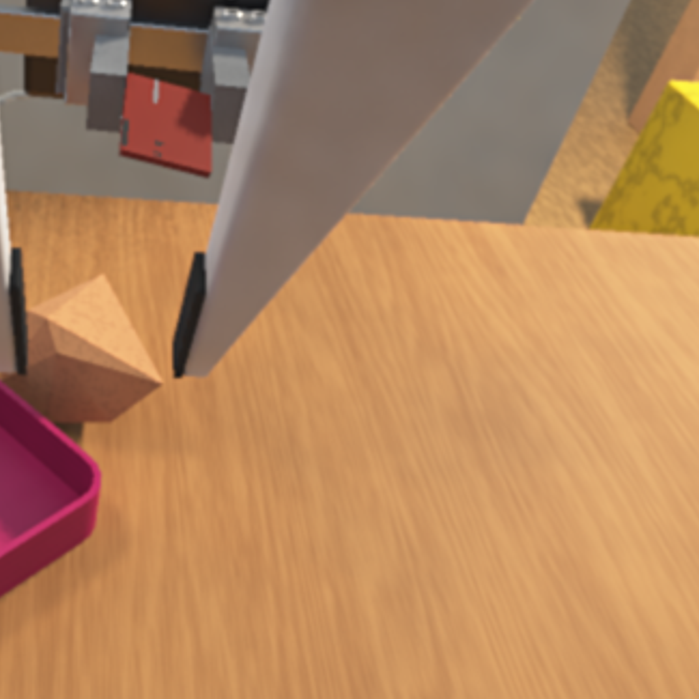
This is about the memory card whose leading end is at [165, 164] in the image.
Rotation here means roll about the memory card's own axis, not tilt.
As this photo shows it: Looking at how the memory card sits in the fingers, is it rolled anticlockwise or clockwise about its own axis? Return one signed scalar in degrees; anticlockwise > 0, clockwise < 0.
-11
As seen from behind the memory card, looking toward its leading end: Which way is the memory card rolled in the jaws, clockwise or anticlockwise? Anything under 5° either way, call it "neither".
anticlockwise
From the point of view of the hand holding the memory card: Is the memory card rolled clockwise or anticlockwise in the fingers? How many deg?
11° anticlockwise
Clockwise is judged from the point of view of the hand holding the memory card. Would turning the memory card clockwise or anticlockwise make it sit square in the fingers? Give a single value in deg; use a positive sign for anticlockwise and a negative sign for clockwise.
-11
